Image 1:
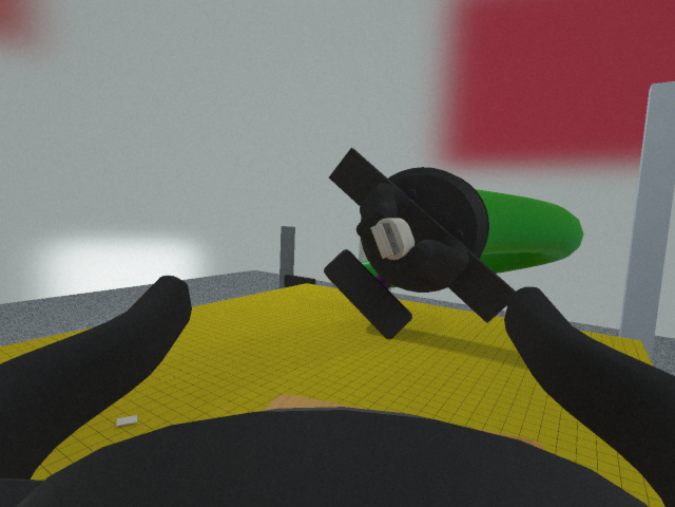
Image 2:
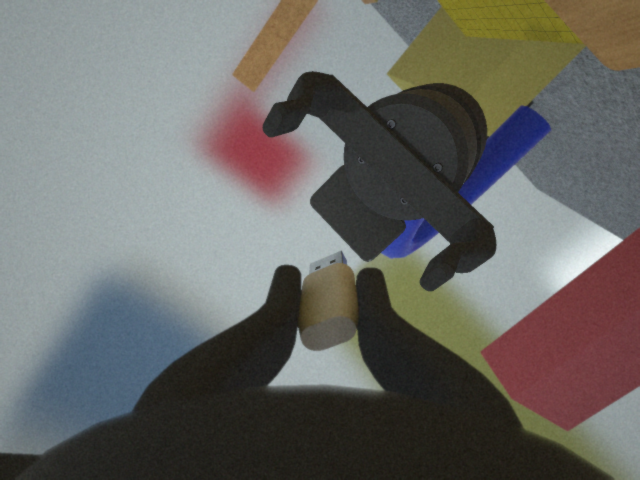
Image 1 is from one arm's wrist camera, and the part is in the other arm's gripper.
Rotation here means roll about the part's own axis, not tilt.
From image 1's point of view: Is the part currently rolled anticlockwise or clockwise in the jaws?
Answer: Clockwise
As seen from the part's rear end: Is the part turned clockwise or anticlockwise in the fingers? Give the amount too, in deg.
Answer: 27 degrees anticlockwise
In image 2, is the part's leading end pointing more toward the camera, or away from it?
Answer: Away
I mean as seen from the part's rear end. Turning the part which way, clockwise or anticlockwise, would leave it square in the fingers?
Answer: Clockwise
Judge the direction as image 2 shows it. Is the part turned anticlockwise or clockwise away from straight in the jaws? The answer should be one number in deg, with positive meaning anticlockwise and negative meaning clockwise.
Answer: 27
